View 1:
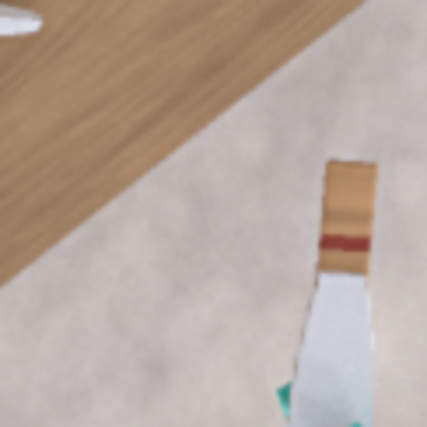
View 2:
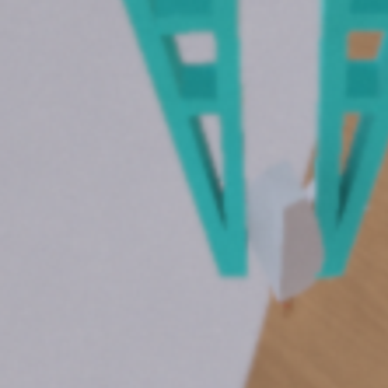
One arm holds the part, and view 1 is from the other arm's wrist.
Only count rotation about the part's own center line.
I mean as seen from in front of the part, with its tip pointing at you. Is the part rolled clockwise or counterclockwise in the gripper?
clockwise
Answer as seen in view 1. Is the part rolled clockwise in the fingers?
yes
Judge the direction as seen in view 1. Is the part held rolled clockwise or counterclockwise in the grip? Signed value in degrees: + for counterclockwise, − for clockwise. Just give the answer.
-26
